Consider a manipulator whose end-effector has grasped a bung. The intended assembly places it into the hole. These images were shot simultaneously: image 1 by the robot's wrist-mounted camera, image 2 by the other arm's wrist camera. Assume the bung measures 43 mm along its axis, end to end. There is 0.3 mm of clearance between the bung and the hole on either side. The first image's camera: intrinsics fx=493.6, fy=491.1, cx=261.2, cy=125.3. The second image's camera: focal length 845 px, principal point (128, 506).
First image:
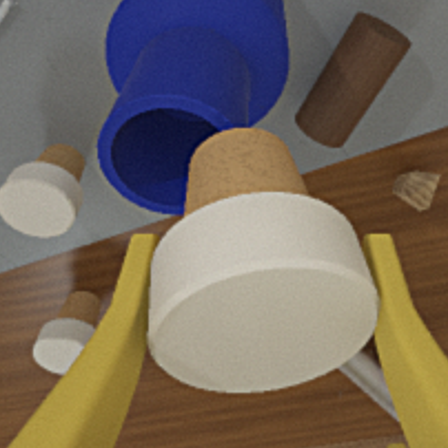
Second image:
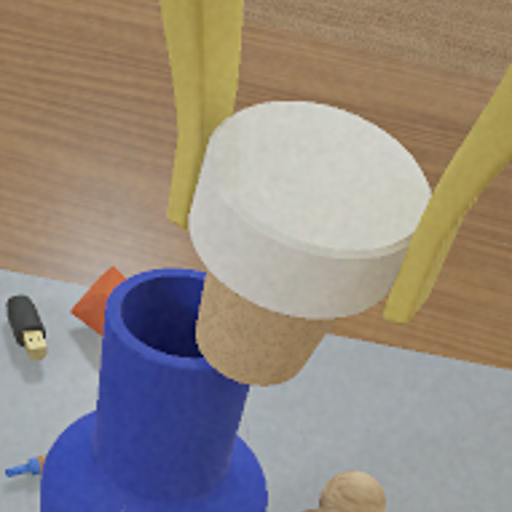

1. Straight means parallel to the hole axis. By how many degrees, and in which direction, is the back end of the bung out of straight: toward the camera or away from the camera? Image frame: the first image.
4°, away from the camera
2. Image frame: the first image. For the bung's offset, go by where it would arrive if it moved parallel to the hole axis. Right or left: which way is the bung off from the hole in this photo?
It's off to the right.
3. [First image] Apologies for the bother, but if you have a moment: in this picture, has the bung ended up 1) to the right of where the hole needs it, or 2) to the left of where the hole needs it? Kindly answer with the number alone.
1
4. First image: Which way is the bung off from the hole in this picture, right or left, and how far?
Right, 16.7 mm
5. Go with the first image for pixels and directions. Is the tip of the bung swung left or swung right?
It's swung left.
